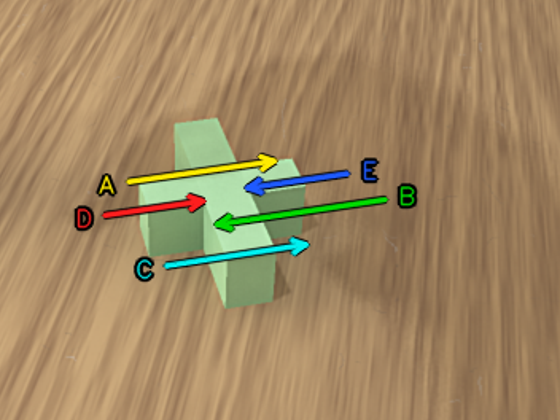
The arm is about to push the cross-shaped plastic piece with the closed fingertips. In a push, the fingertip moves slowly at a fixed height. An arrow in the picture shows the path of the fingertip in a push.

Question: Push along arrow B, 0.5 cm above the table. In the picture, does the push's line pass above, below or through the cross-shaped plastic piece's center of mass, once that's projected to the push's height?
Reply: Through it

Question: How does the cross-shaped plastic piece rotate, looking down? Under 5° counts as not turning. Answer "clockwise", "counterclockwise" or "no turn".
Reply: no turn
